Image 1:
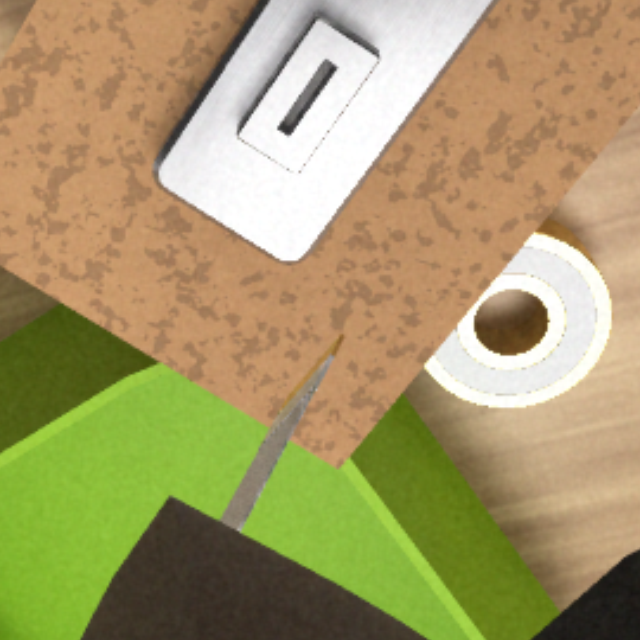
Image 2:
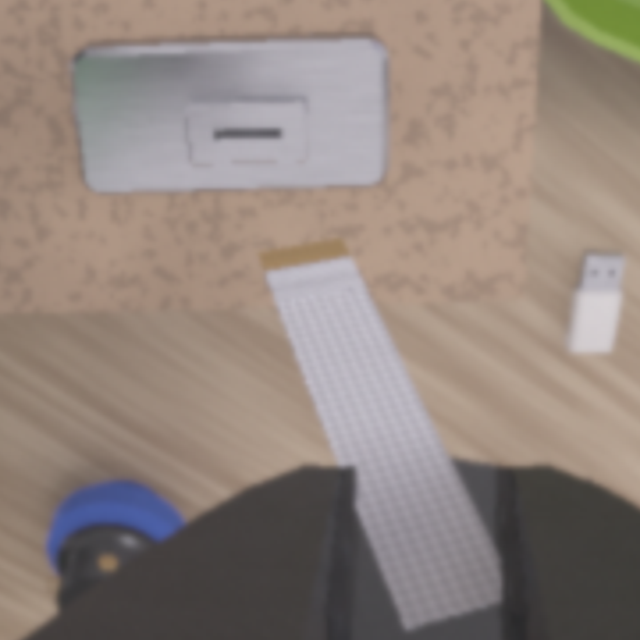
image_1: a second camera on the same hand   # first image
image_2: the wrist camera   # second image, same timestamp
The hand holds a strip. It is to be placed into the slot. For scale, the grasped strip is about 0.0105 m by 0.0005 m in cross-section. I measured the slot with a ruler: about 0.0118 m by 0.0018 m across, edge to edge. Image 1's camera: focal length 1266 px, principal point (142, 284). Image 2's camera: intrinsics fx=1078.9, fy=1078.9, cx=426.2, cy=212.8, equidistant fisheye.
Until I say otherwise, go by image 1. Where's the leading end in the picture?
(316, 366)
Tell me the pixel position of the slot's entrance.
(307, 98)
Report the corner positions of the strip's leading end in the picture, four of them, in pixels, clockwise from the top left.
(341, 333), (345, 336), (291, 398), (288, 395)
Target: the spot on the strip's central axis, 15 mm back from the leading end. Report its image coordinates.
(271, 449)
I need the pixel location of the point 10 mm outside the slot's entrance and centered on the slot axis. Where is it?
(307, 117)
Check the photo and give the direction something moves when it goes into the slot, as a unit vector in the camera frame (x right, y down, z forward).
[0.11, -0.39, 0.91]
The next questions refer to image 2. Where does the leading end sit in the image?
(300, 246)
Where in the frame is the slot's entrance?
(246, 134)
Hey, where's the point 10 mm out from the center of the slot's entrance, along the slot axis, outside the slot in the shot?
(243, 155)
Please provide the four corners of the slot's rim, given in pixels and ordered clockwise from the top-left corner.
(212, 130), (280, 128), (280, 138), (213, 140)
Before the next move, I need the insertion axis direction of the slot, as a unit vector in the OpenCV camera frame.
[-0.09, -0.42, 0.90]
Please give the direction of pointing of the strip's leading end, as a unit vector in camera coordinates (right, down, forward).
[-0.34, -0.56, 0.76]
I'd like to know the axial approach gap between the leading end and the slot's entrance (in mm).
60 mm
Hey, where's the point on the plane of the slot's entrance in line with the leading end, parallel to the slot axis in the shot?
(305, 92)
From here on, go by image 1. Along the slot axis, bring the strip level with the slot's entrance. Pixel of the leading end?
(309, 183)
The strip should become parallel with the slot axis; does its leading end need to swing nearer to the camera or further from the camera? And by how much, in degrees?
Further, 6 deg
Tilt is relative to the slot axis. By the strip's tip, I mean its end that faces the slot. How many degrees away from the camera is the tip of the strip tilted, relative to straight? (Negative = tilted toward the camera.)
-6°
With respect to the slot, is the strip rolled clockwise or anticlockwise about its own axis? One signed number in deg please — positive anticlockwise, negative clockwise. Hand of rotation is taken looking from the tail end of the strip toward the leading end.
1
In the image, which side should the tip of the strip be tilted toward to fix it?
Left
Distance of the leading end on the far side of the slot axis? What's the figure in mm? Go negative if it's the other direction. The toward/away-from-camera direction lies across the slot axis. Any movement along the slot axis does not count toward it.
13
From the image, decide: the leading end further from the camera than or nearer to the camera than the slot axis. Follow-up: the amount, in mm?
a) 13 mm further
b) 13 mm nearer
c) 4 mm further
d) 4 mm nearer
a
